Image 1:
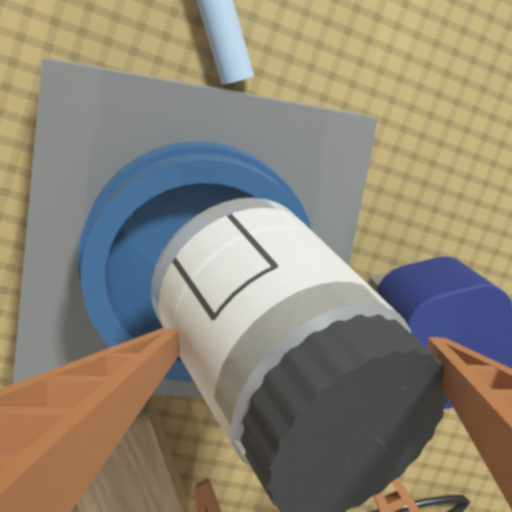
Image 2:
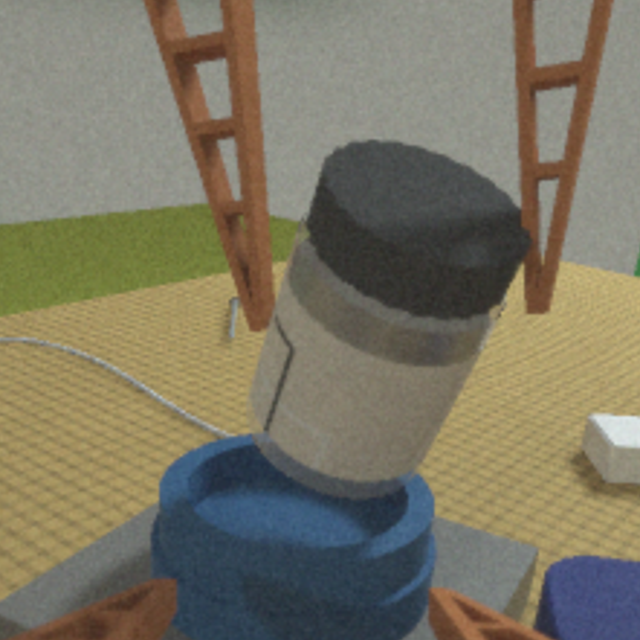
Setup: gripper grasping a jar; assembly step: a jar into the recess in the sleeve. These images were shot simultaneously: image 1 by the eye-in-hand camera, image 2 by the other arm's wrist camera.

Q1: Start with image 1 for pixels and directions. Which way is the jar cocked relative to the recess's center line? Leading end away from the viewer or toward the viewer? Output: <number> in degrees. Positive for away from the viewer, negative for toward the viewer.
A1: -19.3
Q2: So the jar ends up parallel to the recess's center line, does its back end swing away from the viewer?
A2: No
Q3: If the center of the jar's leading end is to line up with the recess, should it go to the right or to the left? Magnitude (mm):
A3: Left, 7 mm
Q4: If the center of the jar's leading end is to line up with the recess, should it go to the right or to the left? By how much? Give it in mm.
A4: Left, 7 mm
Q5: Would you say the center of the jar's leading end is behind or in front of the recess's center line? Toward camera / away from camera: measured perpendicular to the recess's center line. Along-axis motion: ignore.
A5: In front
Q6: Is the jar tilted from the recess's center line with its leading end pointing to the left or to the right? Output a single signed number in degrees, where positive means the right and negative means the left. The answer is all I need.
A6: -13.3
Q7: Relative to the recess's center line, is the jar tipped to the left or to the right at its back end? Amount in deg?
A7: Right, 13.3°
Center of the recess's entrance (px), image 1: (204, 275)
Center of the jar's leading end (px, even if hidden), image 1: (231, 270)
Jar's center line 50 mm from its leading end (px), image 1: (326, 390)
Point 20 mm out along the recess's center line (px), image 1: (210, 300)
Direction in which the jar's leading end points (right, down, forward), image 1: [-0.52, -0.46, 0.72]
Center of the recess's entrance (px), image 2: (298, 488)
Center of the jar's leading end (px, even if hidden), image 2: (334, 431)
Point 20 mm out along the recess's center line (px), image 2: (303, 413)
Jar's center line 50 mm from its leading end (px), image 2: (403, 262)
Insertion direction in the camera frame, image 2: [-0.08, 0.91, 0.42]
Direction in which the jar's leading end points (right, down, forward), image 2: [-0.29, 0.67, 0.68]
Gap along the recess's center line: 14 mm
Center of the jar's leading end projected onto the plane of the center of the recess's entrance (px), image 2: (329, 483)
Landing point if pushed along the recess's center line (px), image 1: (225, 254)
